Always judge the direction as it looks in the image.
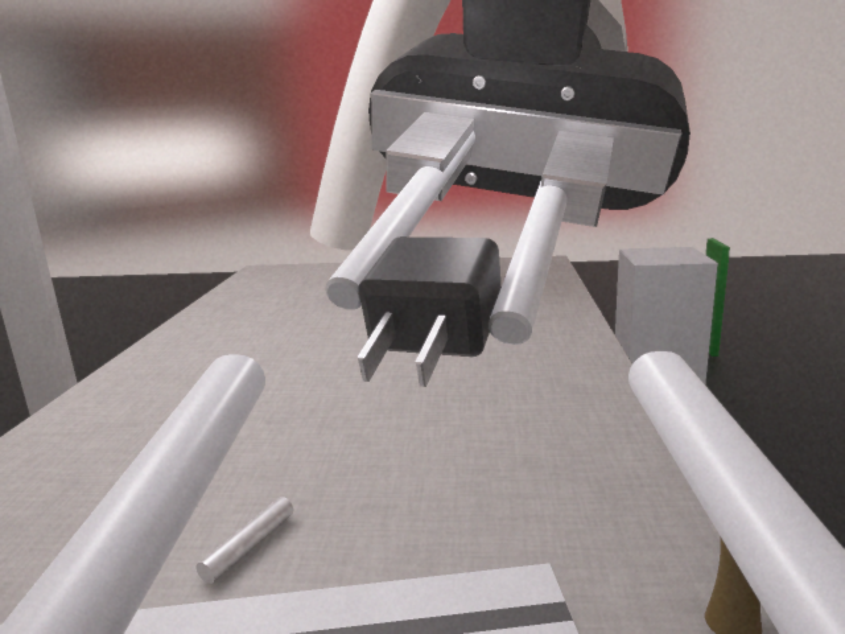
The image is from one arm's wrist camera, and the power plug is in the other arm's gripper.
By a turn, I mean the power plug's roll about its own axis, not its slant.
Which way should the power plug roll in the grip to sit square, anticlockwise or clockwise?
clockwise
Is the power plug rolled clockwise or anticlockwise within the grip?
anticlockwise
